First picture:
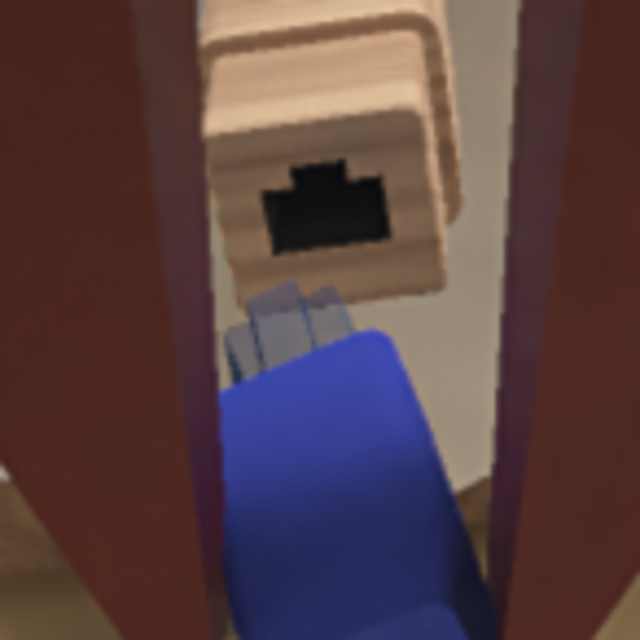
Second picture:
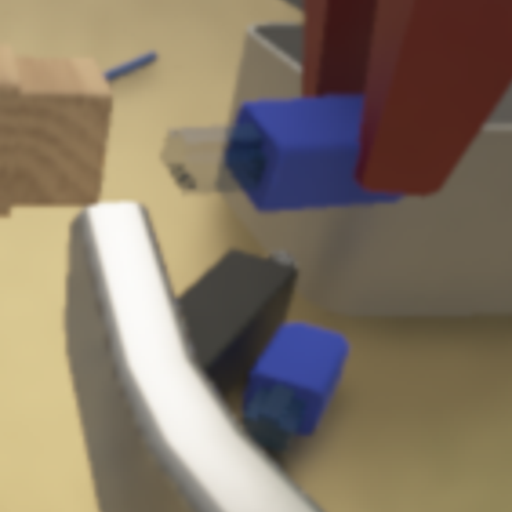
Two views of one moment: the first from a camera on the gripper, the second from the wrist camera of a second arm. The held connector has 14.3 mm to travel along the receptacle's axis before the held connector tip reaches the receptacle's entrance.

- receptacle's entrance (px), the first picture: (326, 216)
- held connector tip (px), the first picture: (291, 334)
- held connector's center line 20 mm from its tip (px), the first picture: (323, 455)
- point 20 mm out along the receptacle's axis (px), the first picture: (320, 328)
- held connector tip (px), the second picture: (174, 161)
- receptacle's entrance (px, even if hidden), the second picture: (96, 132)
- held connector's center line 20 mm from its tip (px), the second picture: (274, 155)
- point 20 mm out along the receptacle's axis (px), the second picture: (204, 134)
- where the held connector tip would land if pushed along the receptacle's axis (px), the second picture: (97, 160)
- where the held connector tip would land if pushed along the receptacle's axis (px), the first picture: (297, 255)
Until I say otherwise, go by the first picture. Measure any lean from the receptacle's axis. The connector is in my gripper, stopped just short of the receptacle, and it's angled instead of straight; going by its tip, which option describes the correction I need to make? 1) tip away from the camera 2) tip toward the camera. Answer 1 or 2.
2
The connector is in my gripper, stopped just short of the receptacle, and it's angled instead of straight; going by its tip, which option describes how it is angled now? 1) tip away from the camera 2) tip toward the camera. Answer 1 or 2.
1
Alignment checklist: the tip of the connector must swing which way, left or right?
right
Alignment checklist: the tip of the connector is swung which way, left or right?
left
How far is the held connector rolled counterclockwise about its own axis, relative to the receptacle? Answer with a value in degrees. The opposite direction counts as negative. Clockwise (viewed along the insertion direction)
11.7
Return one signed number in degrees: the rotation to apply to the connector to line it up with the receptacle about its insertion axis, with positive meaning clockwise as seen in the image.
11.7
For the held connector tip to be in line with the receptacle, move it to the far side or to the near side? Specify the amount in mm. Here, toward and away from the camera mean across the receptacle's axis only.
4.7 mm to the near side
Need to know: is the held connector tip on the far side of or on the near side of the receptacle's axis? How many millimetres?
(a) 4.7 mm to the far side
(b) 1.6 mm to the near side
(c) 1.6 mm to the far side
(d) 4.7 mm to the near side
a
